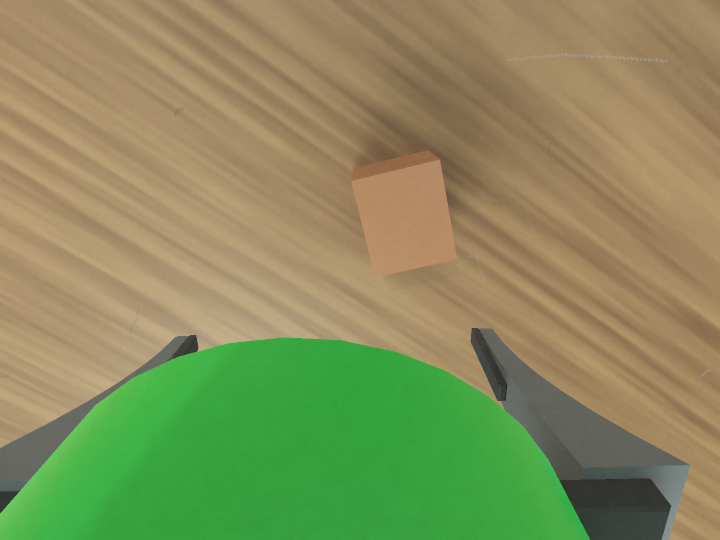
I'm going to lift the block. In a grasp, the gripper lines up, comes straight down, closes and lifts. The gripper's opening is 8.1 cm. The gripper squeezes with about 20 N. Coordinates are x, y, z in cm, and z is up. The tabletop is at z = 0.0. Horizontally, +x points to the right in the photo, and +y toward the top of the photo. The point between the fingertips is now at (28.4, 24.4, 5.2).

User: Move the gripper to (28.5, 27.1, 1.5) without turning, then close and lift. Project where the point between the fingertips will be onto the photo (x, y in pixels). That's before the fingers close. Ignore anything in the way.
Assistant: (339, 217)

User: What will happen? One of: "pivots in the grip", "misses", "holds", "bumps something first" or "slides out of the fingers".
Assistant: holds

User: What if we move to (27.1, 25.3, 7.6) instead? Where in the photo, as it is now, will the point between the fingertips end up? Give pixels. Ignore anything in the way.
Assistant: (271, 353)

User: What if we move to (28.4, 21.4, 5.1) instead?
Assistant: (335, 420)

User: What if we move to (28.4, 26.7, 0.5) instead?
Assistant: (339, 223)
